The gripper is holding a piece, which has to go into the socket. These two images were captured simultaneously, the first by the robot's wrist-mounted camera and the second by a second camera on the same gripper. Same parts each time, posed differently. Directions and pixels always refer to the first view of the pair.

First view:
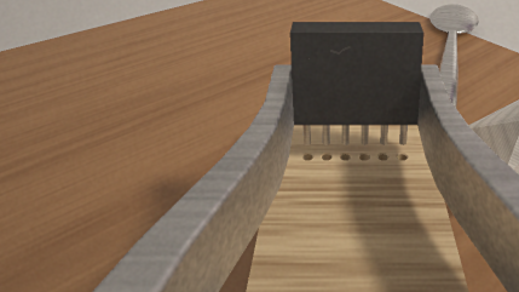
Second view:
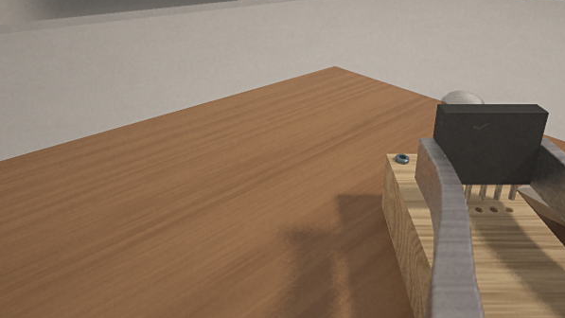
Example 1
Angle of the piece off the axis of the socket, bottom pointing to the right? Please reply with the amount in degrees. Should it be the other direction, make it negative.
0.0
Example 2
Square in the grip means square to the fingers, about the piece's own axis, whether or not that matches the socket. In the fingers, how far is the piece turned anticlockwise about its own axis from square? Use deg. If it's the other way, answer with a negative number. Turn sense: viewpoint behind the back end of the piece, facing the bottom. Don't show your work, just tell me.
0.0
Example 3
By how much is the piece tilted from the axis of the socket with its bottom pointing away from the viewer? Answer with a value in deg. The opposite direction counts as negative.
0.0
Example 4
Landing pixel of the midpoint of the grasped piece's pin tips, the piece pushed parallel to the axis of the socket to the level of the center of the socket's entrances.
[354, 156]

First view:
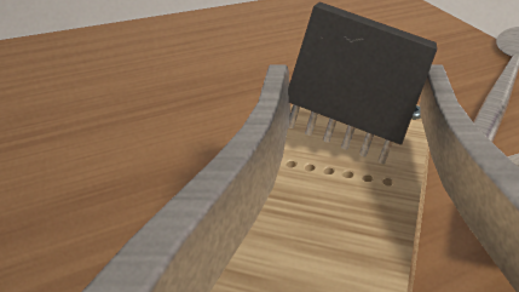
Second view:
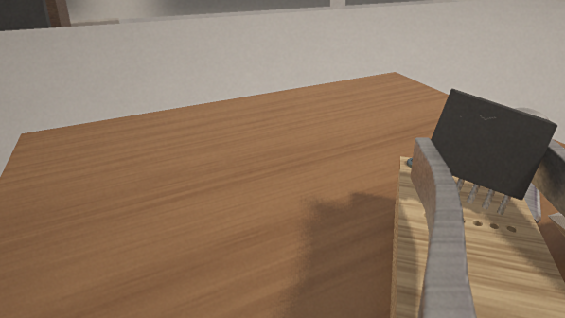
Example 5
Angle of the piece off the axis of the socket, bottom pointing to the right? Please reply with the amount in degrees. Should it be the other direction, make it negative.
-17.3
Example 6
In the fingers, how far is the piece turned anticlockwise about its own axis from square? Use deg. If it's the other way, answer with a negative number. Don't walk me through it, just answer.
-10.2
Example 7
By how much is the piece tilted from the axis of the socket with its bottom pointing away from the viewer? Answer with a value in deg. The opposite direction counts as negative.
-8.1
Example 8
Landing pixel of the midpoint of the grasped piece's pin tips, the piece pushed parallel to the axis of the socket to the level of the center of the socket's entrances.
[335, 158]

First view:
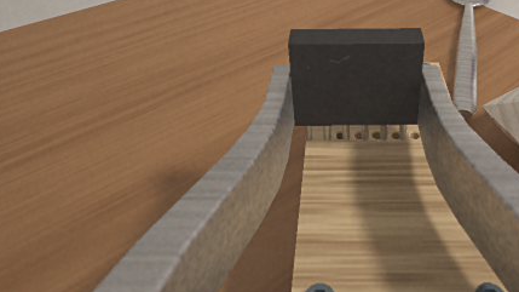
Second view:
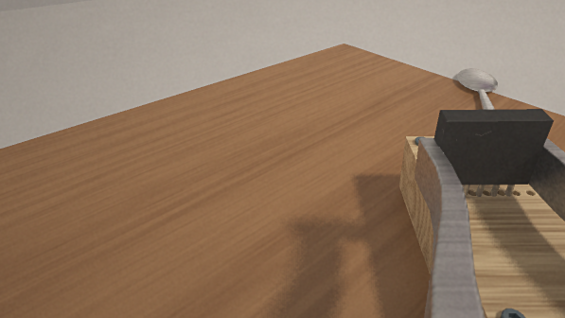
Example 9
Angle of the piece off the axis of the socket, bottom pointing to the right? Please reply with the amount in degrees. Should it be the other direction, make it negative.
0.0
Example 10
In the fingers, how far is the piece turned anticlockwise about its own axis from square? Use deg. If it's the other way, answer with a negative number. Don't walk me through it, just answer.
+0.1
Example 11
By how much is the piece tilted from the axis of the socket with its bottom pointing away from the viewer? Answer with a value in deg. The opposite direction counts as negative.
+5.5
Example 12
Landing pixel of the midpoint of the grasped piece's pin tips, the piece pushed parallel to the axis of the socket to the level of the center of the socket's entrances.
[355, 138]

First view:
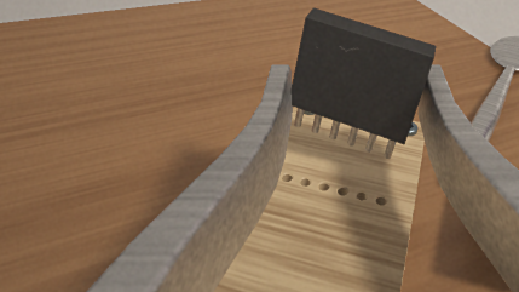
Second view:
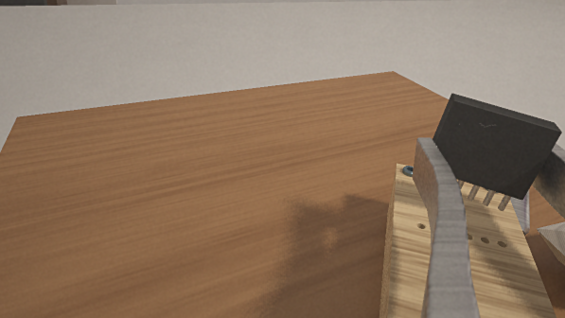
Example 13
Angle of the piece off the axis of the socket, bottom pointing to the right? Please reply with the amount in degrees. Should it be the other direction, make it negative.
-8.7
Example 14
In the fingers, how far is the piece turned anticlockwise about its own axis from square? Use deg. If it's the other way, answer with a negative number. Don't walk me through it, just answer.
-14.7
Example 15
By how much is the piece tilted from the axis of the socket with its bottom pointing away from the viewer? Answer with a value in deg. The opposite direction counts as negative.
+2.0
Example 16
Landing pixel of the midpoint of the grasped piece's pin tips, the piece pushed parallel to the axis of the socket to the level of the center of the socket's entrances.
[339, 167]

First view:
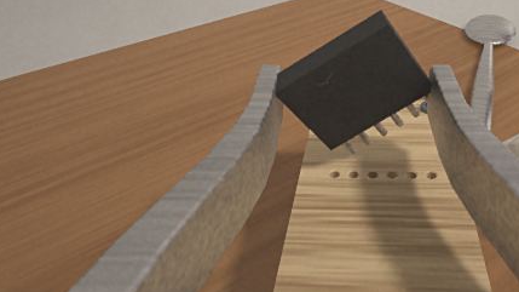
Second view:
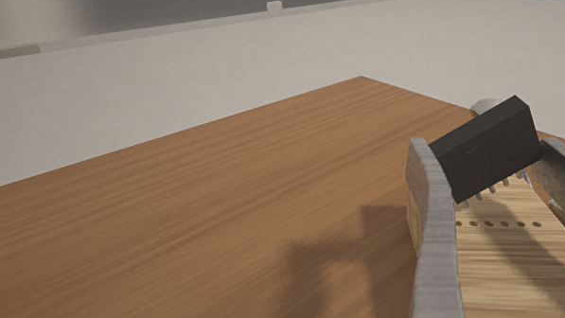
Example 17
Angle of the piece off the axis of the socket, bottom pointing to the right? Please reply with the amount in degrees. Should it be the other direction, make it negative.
+26.5
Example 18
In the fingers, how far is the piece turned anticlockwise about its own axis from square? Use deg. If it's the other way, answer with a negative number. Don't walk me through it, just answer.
+12.8
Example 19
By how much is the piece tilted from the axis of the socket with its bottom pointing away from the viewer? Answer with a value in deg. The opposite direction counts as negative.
+20.0
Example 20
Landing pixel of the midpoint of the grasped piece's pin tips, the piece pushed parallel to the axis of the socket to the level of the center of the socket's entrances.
[392, 155]

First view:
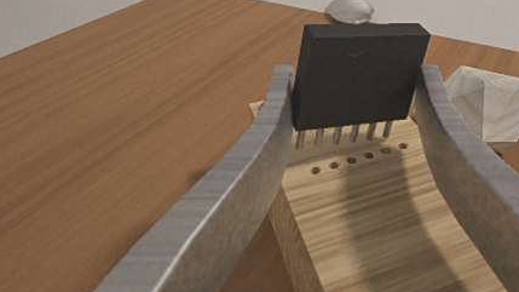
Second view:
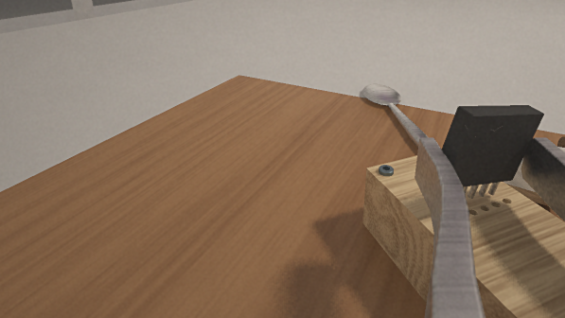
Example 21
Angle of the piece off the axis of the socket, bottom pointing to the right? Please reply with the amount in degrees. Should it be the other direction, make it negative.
-10.6
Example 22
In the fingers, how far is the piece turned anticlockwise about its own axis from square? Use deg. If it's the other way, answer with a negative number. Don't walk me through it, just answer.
+22.3
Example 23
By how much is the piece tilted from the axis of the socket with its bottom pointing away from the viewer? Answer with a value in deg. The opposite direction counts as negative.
+1.2
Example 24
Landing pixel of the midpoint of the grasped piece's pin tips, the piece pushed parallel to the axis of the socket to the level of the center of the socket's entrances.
[344, 151]
